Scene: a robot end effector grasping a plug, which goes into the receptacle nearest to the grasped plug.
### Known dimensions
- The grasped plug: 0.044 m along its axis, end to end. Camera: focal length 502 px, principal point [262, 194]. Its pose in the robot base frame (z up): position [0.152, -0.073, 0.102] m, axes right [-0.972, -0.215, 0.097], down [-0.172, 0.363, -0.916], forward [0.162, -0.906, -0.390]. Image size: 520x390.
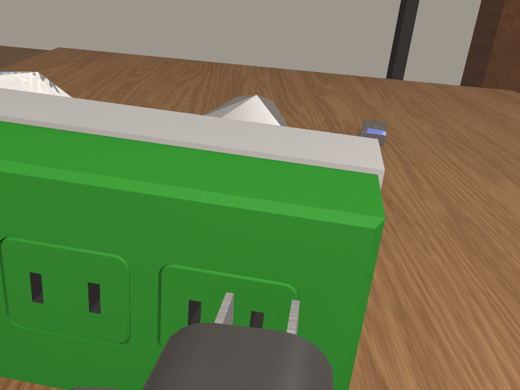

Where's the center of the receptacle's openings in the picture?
[224, 321]

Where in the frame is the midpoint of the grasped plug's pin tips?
[262, 309]

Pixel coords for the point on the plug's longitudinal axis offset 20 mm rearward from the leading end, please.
[243, 381]

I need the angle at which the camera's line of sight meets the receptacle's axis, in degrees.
38 degrees

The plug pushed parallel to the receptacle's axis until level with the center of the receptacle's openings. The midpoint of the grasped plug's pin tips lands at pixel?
[263, 306]

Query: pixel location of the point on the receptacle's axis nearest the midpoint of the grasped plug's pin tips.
[223, 324]

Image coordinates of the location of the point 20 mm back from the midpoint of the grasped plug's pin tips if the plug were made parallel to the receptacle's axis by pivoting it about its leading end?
[243, 383]

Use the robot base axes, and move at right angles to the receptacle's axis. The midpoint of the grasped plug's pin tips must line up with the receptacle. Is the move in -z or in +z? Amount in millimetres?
-z, 5.3 mm

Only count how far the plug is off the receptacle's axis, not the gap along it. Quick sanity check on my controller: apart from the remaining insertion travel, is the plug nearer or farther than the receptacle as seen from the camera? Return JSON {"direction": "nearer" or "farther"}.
{"direction": "nearer"}

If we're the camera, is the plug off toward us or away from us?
toward us

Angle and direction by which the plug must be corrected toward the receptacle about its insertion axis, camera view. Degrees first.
4° clockwise

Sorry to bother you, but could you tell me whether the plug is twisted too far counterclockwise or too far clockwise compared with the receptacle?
Counterclockwise

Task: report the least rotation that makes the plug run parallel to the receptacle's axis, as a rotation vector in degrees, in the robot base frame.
[-1, 0, 0]

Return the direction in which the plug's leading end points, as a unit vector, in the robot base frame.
[0.07, -1.00, -0.02]

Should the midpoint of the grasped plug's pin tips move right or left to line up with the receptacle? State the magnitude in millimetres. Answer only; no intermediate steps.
Left, 6.3 mm

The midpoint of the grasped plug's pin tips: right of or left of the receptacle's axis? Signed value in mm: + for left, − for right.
-6.3

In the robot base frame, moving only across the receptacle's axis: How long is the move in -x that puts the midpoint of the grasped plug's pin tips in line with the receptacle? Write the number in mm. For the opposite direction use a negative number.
-7.3

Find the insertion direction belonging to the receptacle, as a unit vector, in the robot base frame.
[0.07, -1.00, 0.00]

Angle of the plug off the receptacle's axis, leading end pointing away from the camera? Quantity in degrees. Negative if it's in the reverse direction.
1

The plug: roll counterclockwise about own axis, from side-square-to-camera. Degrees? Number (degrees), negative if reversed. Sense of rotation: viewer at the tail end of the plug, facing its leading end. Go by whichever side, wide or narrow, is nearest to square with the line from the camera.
10

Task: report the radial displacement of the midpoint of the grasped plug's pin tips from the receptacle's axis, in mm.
9.0 mm
